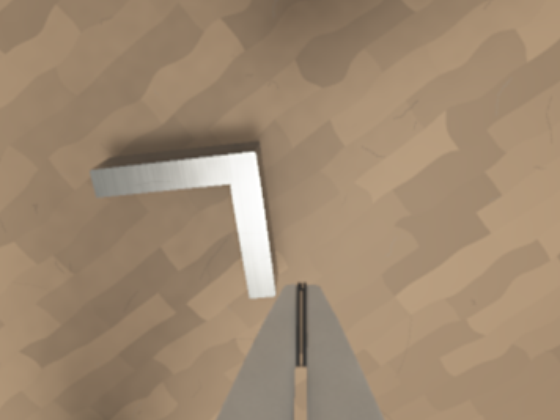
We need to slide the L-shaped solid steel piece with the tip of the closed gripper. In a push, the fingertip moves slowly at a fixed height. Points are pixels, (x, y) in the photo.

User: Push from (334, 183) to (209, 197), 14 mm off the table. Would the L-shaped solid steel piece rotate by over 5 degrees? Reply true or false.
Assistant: false
